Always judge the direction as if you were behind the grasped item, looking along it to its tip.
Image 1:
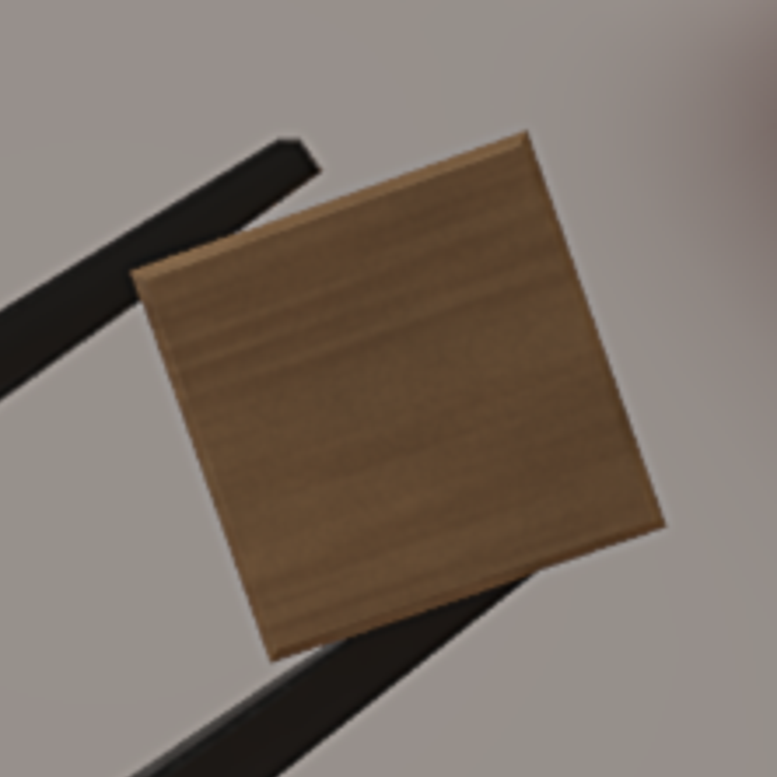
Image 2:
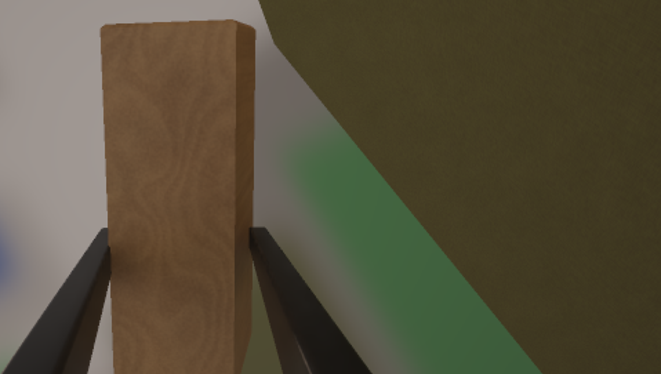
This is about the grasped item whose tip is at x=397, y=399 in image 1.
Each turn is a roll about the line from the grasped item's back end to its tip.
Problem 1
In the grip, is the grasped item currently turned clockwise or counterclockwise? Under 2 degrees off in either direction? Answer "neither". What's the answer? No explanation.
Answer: counterclockwise

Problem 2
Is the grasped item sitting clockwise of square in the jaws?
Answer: no
